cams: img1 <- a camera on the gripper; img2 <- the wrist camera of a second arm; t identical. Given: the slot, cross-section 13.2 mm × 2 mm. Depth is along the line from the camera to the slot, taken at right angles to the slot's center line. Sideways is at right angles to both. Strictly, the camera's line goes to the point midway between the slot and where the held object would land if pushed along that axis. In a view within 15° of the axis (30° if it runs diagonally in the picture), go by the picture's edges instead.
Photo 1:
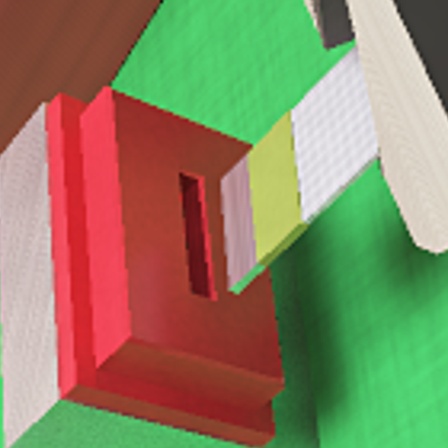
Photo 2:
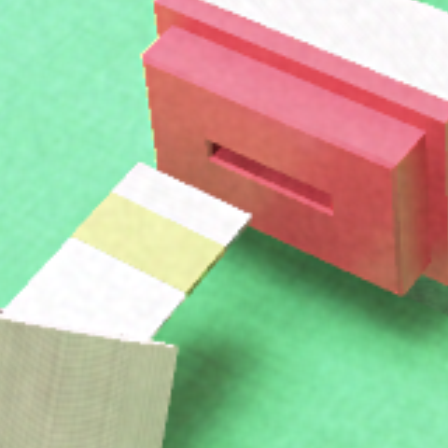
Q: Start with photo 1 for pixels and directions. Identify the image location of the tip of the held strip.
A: [228, 236]
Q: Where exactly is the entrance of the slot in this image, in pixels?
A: [196, 233]
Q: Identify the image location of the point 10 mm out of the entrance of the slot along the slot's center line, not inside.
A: [261, 168]
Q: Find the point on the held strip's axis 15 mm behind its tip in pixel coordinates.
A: [337, 129]
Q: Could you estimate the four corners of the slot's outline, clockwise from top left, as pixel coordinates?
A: [181, 170], [200, 177], [213, 297], [193, 291]
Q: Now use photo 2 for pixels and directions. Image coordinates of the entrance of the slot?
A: [268, 176]
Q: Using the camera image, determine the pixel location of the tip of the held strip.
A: [194, 191]
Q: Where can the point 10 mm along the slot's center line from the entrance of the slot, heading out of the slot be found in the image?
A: [202, 248]
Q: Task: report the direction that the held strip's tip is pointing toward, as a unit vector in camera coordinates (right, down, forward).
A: [0.52, -0.52, 0.68]
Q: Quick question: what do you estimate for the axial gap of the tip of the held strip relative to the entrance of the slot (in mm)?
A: 5.4 mm
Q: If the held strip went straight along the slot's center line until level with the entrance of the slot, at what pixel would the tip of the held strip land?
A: [230, 154]
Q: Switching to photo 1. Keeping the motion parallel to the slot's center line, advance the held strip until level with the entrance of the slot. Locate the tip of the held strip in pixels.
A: [194, 269]
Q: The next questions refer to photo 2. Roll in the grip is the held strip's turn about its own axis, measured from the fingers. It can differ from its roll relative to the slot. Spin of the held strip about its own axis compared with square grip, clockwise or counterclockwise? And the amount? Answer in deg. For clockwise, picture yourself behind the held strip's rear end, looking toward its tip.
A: Clockwise, 22.8 deg
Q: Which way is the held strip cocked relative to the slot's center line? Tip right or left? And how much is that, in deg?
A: Left, 2.2 deg
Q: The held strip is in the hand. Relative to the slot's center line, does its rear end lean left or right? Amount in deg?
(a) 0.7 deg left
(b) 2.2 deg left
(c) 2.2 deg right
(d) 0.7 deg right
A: c
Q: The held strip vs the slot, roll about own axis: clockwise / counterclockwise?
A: Clockwise
